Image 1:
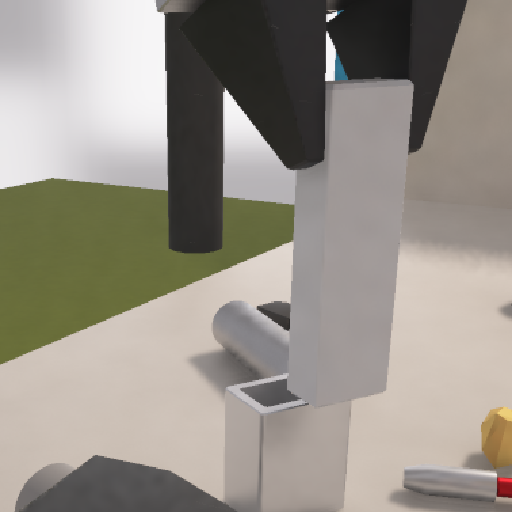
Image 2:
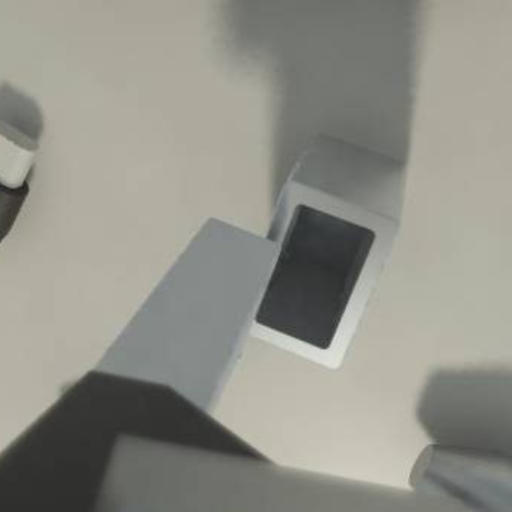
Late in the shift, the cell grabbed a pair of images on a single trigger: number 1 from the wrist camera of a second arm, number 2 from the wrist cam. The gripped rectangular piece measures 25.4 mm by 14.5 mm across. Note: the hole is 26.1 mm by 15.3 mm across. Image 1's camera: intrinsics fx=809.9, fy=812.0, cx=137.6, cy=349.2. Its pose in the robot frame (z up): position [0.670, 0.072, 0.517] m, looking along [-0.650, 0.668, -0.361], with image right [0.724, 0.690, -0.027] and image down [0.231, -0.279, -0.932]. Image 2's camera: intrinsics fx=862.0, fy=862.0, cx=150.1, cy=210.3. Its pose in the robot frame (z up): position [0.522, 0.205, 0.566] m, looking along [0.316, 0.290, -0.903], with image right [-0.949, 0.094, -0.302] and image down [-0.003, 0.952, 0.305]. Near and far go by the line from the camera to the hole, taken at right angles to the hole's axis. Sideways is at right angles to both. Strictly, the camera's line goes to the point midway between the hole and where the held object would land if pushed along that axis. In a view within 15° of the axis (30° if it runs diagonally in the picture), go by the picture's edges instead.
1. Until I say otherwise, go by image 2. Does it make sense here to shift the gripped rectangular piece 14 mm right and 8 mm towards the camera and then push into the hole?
Yes. It's already straight, so go ahead.
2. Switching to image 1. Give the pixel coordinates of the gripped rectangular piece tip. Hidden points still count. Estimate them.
(336, 393)
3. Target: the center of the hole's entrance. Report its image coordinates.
(288, 389)
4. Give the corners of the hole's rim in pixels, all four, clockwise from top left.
(238, 389), (308, 373), (338, 390), (265, 407)
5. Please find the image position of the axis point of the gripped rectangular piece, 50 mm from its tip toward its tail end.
(347, 224)
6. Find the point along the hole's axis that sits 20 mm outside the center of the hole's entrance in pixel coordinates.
(290, 328)
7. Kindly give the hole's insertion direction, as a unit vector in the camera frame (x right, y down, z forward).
[0.03, 0.93, 0.36]
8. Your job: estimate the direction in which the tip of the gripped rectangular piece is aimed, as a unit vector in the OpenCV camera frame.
[0.03, 0.93, 0.36]
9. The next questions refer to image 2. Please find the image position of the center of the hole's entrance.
(312, 278)
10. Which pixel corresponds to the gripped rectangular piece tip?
(225, 286)
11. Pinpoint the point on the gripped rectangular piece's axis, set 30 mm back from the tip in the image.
(183, 359)
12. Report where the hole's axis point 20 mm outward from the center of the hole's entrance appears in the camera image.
(296, 323)
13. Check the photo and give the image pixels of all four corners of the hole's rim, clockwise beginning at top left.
(297, 202), (377, 232), (327, 351), (252, 321)
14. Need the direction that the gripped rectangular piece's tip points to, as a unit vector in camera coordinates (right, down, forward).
[0.30, -0.30, 0.90]
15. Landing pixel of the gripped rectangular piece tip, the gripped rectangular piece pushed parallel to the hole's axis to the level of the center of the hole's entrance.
(229, 279)
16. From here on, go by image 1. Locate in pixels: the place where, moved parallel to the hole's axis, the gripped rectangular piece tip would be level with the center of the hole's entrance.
(335, 403)
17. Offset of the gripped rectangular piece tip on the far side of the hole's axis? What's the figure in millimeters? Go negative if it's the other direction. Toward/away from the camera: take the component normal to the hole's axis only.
-8
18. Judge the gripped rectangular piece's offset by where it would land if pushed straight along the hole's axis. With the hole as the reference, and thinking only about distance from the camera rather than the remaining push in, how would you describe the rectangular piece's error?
Closer to the camera than the target
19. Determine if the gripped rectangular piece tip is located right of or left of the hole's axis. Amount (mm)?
Right, 14 mm
